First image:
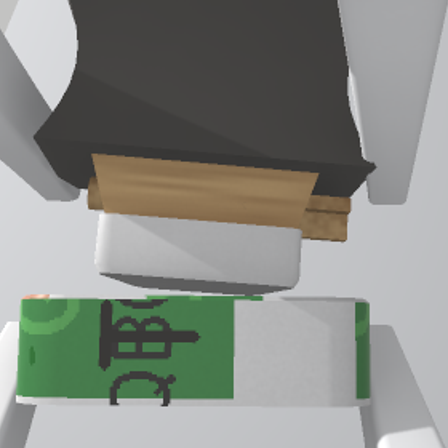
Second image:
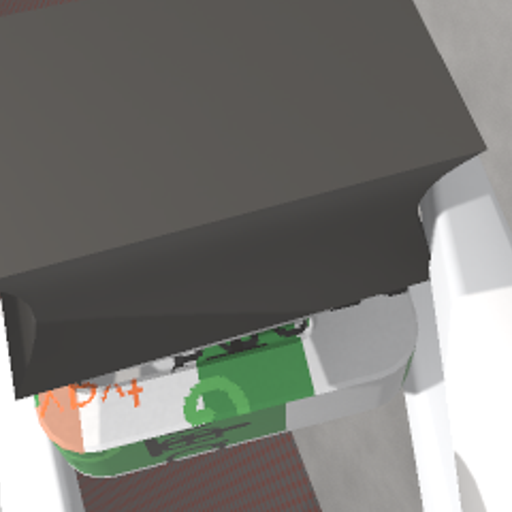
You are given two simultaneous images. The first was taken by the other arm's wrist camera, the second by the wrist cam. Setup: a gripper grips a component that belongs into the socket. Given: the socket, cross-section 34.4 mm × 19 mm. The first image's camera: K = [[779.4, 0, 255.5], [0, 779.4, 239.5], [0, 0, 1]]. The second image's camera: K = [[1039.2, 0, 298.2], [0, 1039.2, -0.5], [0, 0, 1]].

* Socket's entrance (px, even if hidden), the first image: (171, 301)
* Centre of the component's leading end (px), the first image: (196, 286)
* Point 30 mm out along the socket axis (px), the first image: (175, 132)
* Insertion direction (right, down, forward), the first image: [-0.01, 0.99, -0.13]
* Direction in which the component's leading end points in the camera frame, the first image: [-0.07, 0.98, -0.18]
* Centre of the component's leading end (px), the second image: (211, 285)
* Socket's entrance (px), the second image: (184, 297)
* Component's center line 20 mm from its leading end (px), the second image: (207, 219)
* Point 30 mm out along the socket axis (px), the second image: (162, 210)
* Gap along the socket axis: 3 mm
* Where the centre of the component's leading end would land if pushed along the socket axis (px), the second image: (212, 292)
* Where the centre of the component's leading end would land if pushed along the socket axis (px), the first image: (196, 301)
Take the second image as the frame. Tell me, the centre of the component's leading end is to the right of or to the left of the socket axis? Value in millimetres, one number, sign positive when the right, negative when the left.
4
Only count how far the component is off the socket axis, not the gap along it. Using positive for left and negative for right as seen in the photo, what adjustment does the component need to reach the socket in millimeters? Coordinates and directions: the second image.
+4 mm
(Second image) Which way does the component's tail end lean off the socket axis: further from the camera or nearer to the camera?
Further
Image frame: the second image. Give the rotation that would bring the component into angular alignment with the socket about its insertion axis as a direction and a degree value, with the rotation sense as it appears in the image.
clockwise 4 deg
